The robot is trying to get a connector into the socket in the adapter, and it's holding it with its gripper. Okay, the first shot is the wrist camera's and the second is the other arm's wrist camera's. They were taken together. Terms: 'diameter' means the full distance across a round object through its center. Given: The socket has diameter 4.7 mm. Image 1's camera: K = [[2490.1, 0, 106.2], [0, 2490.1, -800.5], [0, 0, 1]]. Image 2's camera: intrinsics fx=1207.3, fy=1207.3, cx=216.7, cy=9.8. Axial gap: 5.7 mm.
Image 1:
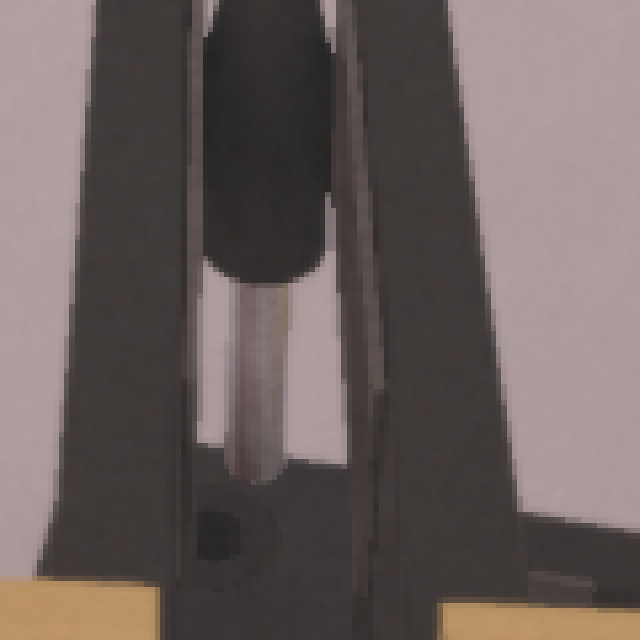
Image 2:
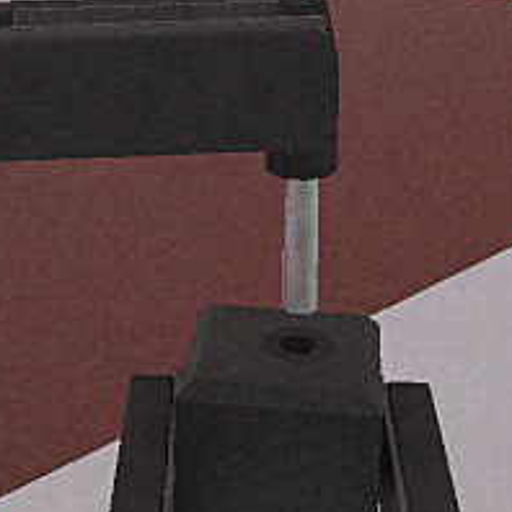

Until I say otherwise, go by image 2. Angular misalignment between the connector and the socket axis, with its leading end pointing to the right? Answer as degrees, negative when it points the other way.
2

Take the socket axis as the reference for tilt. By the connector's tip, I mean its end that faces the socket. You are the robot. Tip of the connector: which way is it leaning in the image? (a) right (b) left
a

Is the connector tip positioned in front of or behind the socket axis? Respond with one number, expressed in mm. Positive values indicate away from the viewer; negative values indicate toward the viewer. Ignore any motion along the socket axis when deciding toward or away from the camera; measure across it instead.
-2.6
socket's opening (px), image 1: [212, 535]
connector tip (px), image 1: [254, 468]
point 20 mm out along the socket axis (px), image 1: [223, 279]
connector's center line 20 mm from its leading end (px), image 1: [262, 214]
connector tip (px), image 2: [300, 311]
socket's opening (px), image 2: [298, 344]
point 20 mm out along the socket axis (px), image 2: [305, 191]
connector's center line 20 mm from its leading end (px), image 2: [301, 151]
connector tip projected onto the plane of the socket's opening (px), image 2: [298, 355]
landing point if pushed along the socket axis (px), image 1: [250, 540]

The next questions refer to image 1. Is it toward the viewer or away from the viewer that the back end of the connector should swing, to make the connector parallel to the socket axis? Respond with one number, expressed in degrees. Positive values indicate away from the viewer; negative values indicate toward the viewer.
2

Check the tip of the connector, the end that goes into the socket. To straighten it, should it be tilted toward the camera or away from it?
Toward the camera
